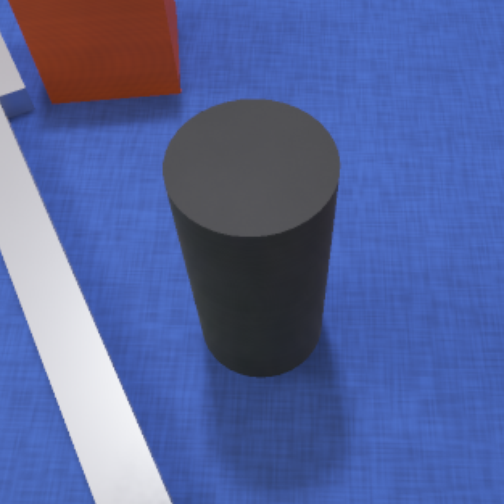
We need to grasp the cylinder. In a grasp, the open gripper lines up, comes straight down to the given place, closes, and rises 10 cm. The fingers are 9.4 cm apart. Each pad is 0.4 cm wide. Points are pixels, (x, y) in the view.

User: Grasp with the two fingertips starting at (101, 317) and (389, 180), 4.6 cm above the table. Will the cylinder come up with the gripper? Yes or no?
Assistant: Yes
